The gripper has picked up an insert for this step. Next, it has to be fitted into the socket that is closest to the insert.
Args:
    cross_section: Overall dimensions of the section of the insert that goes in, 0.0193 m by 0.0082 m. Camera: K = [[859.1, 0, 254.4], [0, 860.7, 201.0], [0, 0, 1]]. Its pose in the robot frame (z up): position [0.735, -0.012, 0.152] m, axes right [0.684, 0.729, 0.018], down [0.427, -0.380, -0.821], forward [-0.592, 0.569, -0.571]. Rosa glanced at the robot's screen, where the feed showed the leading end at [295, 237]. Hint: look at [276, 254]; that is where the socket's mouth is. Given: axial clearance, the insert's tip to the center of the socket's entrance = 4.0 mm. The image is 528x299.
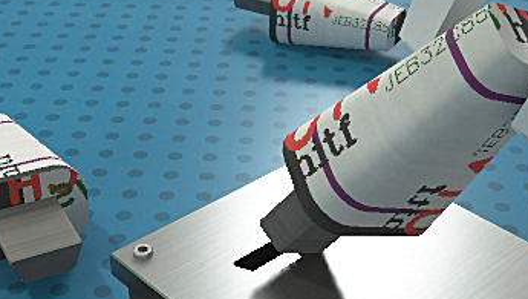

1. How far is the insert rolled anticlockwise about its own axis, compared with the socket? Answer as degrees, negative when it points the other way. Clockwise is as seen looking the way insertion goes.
-18

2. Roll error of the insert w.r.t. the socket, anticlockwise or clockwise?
Clockwise

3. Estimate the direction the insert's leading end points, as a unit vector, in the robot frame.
[-0.55, -0.20, -0.81]

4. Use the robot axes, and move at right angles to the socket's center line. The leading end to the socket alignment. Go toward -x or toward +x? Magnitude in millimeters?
-x, 2 mm

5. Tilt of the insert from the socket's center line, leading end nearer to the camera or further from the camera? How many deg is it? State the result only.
Further, 16°

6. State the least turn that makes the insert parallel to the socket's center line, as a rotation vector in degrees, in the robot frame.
[12, -34, 0]

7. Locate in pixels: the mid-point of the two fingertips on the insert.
[477, 91]

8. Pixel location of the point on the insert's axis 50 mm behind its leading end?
[445, 110]

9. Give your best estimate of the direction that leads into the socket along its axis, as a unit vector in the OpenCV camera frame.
[-0.02, 0.82, 0.57]

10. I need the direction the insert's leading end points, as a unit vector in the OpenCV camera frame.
[-0.54, 0.51, 0.67]

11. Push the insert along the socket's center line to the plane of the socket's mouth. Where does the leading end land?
[294, 251]

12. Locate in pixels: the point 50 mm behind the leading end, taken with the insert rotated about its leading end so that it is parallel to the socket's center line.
[306, 33]
